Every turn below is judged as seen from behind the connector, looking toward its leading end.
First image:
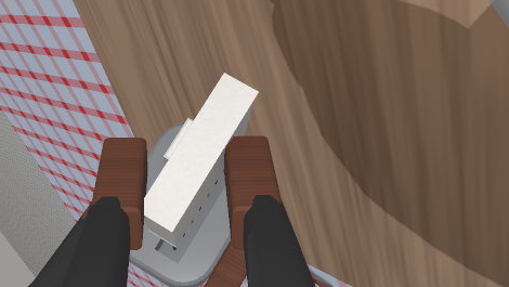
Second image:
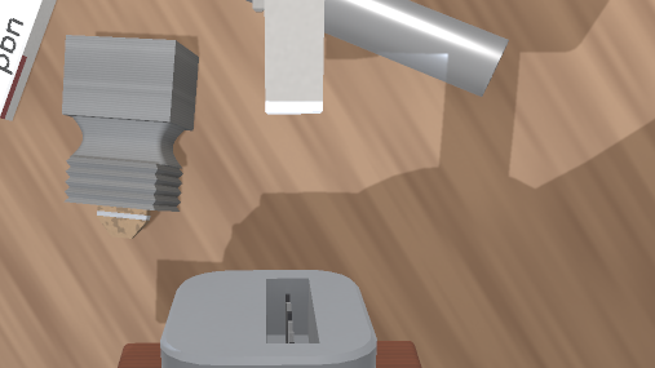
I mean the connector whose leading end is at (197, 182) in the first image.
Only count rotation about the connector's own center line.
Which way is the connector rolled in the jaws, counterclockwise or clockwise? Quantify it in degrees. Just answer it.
32° clockwise

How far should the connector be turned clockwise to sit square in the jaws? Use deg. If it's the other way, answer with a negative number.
-32
